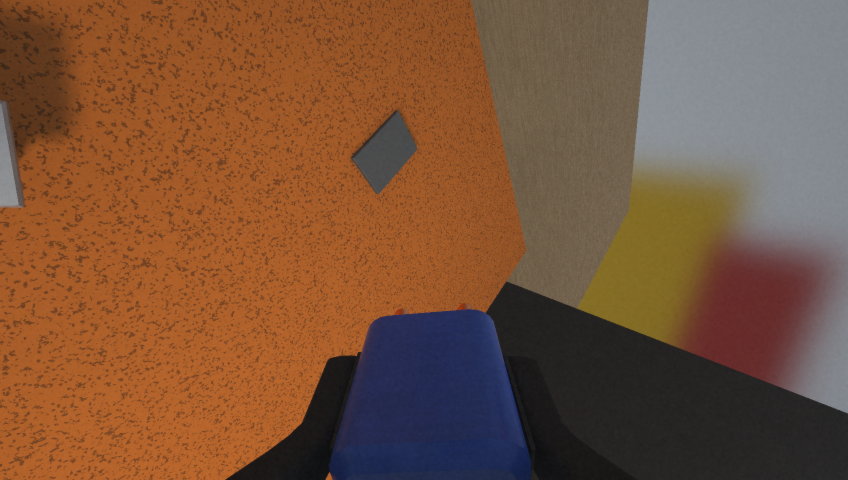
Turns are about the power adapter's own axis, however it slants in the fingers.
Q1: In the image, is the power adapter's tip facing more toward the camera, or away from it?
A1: Away
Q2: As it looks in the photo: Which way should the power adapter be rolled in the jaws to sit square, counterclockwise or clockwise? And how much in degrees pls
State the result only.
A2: Clockwise, 5.9°
